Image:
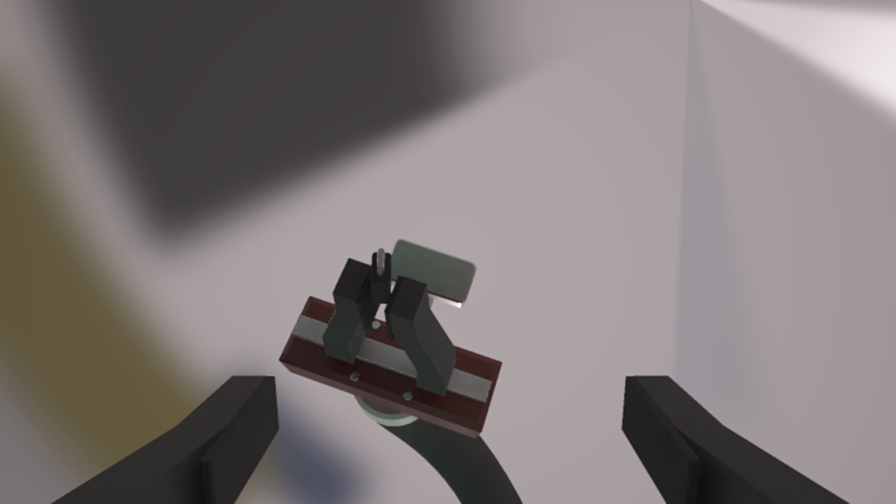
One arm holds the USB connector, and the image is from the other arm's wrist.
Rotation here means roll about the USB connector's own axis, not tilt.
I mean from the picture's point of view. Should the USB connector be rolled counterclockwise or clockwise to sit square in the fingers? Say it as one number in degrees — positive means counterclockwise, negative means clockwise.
-19

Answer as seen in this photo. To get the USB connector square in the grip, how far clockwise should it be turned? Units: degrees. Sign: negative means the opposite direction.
19

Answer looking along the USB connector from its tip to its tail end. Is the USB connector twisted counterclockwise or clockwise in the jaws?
Counterclockwise

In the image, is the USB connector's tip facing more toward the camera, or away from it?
Toward
